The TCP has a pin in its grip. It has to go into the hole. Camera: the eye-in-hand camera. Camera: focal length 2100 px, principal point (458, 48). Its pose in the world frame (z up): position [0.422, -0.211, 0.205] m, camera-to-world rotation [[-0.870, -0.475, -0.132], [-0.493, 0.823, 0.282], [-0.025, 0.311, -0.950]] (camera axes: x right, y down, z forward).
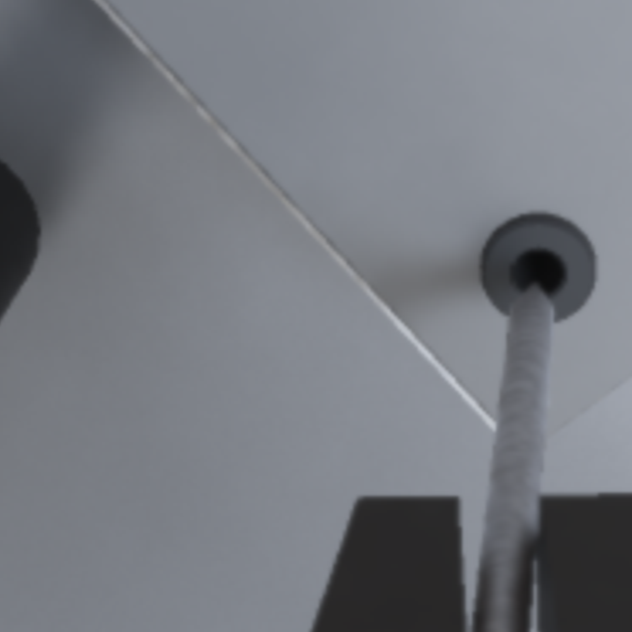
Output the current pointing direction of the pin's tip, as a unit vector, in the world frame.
[-0.04, -0.04, -1.00]
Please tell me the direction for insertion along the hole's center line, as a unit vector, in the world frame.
[0.00, 0.00, -1.00]
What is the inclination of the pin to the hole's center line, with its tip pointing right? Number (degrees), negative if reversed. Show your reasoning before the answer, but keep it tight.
Tip at (535, 285)
30 mm back along its center line: (516, 470)
If it were straight, that would be at (539, 465)
The difference has a component of 22.6 px left
At about 14.31 px/mm, that's 22.6 / 14.31 = 1.6 mm
Its tail end leans asin(1.6 / 30) = 3° that way, so its tip points right
=> 3
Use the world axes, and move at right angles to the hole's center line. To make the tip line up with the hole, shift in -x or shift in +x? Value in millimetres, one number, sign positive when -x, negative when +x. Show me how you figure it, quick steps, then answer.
Move right ≈ 0.3 mm, along [-0.85, -0.52, 0.00]
Move away from the camera ≈ -0.1 mm, along [-0.52, 0.85, 0.00]
x: 0.3 × -0.85 + -0.1 × -0.52 = -0.2 mm
=> 0.2
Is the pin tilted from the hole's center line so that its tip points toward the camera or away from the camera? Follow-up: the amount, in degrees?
Toward, 1°
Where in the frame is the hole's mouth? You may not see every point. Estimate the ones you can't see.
(538, 274)
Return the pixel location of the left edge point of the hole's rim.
(512, 274)
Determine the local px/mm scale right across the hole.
11.9
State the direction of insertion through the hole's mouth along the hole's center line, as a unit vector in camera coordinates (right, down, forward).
[0.03, -0.31, 0.95]
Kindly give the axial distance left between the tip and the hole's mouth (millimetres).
2.2 mm
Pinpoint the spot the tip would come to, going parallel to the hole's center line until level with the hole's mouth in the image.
(534, 275)
